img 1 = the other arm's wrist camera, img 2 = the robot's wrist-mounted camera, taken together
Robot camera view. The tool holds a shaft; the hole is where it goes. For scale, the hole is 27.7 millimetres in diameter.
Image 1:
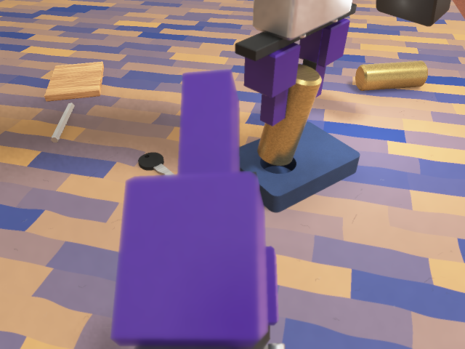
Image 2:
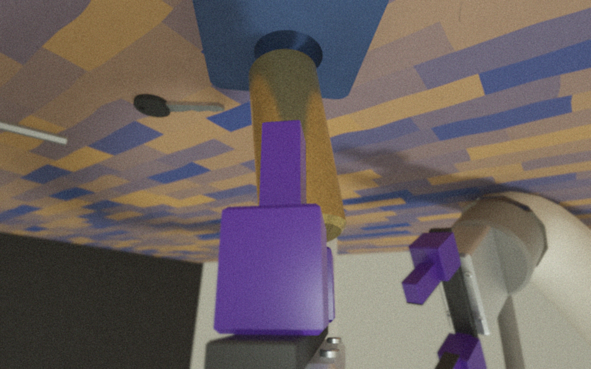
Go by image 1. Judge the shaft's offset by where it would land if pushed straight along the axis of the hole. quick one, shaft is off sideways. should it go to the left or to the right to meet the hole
to the right
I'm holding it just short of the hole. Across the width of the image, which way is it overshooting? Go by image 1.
To the left.
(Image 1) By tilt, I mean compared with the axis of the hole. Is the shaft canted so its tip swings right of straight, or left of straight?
Left
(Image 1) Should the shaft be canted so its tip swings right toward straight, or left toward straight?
Right
